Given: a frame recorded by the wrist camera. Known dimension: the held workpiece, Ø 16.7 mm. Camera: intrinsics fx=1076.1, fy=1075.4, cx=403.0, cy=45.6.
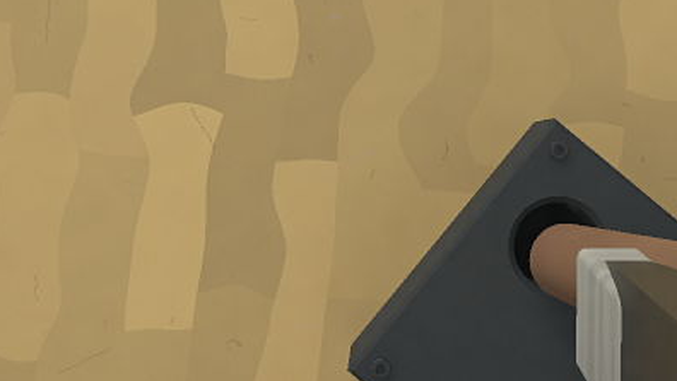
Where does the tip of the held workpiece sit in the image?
[566, 260]
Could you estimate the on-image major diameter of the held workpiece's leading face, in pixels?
75 px
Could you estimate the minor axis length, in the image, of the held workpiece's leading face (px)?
72 px
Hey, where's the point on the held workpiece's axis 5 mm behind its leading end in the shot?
[571, 262]
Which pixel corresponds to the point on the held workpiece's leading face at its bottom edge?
[566, 298]
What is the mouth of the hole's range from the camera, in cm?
25.9 cm
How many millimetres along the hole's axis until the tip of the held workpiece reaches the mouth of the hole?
Hard to tell when looking along the axis: probably 0 to 16 mm. A side view would help.
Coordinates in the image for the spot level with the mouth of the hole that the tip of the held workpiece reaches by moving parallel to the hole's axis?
[559, 257]
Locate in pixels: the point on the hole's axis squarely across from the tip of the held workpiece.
[565, 250]
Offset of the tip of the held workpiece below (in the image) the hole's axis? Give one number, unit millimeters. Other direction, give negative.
+2.3
